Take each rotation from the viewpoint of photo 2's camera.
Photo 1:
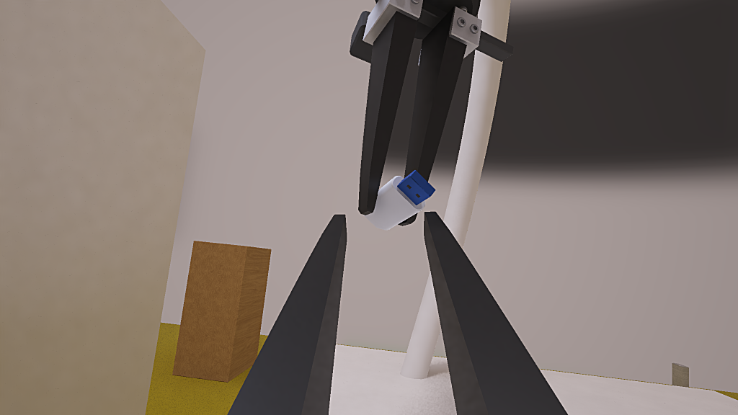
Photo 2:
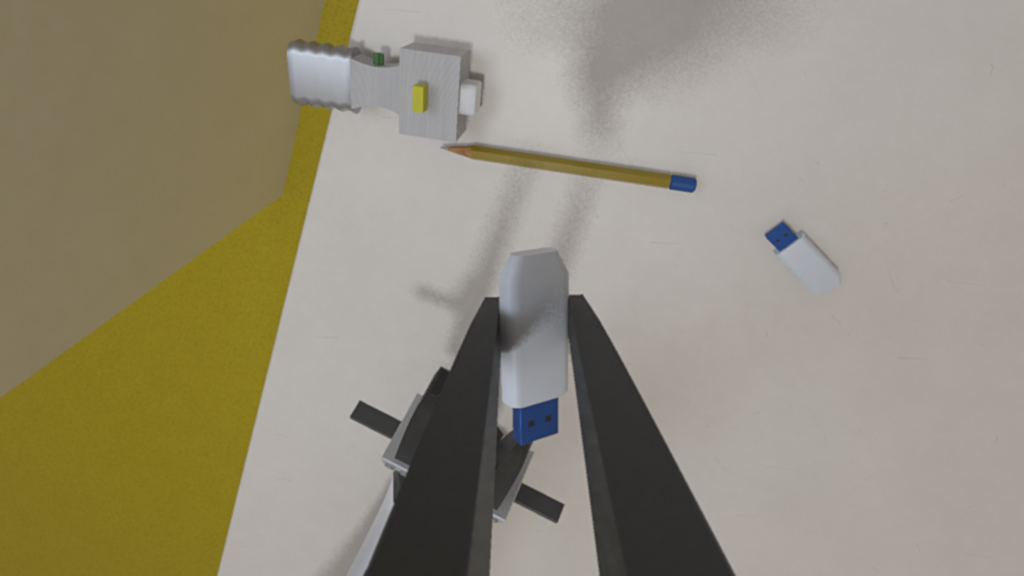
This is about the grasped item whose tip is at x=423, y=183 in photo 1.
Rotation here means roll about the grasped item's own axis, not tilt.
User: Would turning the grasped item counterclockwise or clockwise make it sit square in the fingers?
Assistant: clockwise

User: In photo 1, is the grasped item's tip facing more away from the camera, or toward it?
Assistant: toward
